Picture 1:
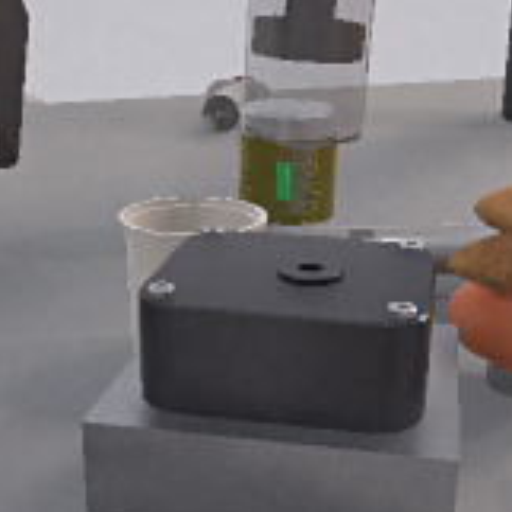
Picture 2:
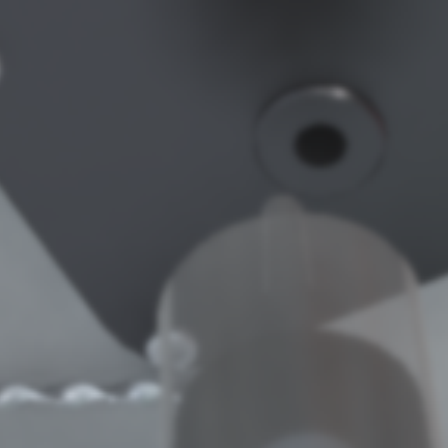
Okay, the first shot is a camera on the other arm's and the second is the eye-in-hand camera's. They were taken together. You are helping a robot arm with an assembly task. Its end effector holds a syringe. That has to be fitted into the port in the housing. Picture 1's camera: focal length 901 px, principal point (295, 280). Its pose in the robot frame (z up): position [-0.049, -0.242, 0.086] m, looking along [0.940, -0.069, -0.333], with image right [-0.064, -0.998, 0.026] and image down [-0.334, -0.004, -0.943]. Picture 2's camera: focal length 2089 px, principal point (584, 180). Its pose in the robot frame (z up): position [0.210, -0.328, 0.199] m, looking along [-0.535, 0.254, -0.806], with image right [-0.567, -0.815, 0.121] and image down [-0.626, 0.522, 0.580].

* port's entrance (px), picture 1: (310, 267)
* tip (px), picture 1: (296, 212)
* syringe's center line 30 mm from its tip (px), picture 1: (307, 54)
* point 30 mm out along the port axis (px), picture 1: (315, 114)
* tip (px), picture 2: (282, 210)
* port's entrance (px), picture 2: (320, 145)
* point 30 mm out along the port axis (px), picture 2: (327, 343)
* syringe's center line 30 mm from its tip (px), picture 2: (301, 426)
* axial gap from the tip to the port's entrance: 10.6 mm
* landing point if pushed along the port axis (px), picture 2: (281, 146)
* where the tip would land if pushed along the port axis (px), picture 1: (294, 263)

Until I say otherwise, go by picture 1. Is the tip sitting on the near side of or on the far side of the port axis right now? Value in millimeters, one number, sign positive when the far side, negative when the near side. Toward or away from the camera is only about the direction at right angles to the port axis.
2.1

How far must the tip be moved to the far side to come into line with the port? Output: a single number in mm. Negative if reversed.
-2.1

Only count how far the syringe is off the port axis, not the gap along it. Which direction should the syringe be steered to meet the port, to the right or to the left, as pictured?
It should be steered to the right.

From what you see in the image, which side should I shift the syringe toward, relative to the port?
The right

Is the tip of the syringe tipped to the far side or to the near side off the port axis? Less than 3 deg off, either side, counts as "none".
none

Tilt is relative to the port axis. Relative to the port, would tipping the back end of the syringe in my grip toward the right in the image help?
No

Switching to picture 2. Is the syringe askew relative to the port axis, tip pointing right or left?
left

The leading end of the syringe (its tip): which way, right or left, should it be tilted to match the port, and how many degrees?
Right, 3°
